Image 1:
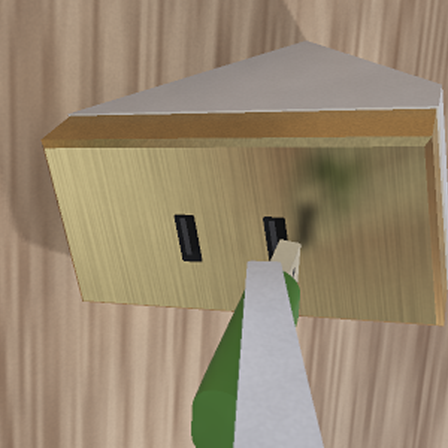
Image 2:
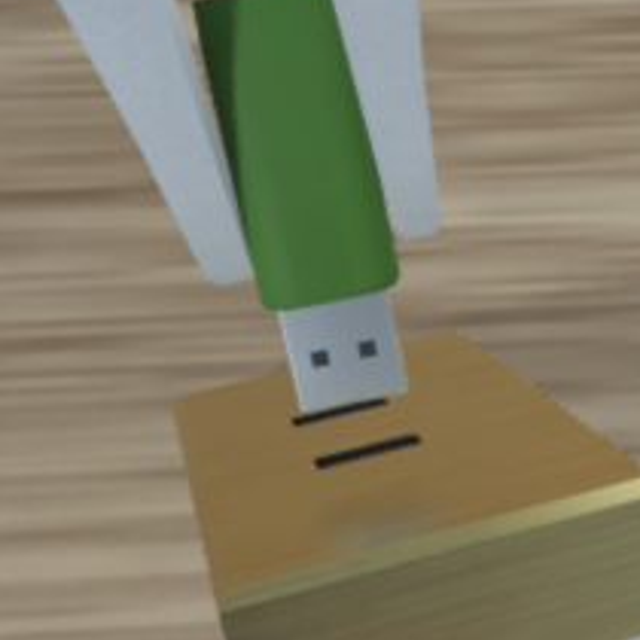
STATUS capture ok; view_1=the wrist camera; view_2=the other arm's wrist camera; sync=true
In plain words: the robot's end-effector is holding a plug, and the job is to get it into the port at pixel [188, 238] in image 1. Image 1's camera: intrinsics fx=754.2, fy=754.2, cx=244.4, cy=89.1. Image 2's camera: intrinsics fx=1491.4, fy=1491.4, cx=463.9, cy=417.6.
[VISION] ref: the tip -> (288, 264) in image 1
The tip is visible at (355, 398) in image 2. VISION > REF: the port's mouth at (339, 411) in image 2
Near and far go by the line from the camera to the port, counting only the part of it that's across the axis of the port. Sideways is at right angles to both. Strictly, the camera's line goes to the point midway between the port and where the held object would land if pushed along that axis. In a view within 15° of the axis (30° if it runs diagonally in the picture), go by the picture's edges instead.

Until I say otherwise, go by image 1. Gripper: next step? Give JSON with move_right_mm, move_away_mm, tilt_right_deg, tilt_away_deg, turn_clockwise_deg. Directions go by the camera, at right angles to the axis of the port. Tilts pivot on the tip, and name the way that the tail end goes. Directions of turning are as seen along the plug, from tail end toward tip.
{"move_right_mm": -22.0, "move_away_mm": 13.0, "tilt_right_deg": 0, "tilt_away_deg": 0, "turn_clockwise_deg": -11}
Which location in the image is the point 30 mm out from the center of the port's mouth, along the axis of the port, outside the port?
(133, 322)
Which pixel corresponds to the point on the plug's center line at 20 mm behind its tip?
(263, 326)
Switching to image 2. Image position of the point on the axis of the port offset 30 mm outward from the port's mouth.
(287, 182)
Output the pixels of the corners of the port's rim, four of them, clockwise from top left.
(290, 418), (382, 395), (389, 403), (295, 427)
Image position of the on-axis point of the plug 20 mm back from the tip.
(316, 222)
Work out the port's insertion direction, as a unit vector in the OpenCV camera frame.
[0.19, 0.94, 0.27]
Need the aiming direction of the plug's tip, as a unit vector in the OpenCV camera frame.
[0.19, 0.94, 0.27]
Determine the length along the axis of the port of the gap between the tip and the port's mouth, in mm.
7.6 mm
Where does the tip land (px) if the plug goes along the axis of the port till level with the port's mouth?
(369, 461)
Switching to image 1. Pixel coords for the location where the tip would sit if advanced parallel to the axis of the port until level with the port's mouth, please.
(296, 244)
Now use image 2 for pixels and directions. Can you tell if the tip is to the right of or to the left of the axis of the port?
right
